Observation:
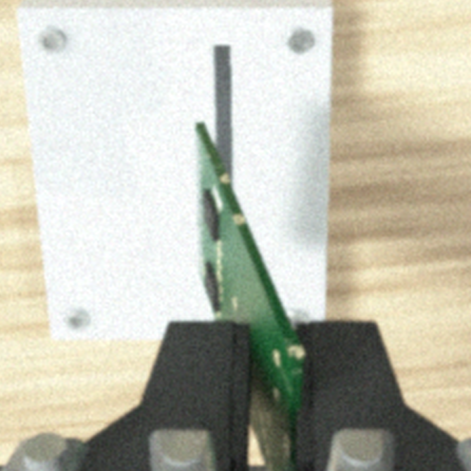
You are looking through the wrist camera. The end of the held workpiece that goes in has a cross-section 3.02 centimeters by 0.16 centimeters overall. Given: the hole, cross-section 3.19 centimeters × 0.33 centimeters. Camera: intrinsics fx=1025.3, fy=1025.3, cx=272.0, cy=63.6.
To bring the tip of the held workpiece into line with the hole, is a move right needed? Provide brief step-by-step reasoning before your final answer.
Tip at (200, 198), hole at (223, 127)
Gap along the axis ≈ 18.7 mm
Pushed straight in, it lands at (207, 144)
Its miss has a component of 14.1 px left
Scale that way ≈ 5.62 px/mm
Offset = 14.1 / 5.62 = 2.5 mm
=> yes
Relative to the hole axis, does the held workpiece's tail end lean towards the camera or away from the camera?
away
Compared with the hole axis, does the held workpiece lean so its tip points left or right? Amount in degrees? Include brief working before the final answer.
Tip at (200, 198)
50 mm back along its center line: (293, 442)
If it were straight, that would be at (173, 419)
The difference has a component of 123.3 px right
At about 8.36 px/mm, that's 123.3 / 8.36 = 14.7 mm
Its tail end leans asin(14.7 / 50) = 17° that way, so its tip points left
=> 17° left
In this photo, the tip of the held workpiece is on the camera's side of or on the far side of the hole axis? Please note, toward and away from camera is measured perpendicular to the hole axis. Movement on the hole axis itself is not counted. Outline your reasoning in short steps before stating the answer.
Tip at (200, 198), hole at (223, 127)
Gap along the axis ≈ 18.7 mm
Pushed straight in, it lands at (207, 144)
Its miss has a component of 19.0 px away from the camera
Scale that way ≈ 4.99 px/mm
Offset = 19.0 / 4.99 = 3.8 mm
=> far side
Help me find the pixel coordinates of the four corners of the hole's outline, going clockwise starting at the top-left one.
(212, 44), (231, 44), (234, 204), (216, 204)
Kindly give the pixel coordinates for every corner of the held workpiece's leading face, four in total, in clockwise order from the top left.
(193, 121), (204, 120), (207, 269), (197, 270)
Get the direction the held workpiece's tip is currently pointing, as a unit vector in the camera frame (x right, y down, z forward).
[-0.28, -0.49, 0.83]
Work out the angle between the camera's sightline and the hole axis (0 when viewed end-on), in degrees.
27
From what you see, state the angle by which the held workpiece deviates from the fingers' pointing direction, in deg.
18
